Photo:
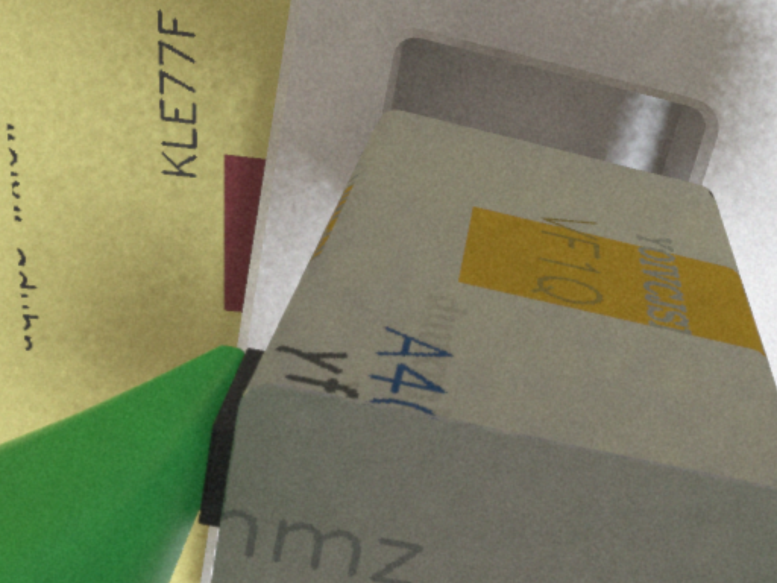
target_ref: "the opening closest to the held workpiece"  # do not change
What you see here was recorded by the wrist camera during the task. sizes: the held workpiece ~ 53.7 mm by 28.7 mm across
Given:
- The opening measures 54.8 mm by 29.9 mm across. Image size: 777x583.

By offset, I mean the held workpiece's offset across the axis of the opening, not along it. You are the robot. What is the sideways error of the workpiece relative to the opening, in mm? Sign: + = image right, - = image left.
-1 mm
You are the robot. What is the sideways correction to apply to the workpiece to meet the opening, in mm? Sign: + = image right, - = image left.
+1 mm
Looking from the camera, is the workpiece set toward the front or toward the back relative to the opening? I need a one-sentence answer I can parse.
It is set toward the back.
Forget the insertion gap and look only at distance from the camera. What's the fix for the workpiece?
Move it toward the camera.
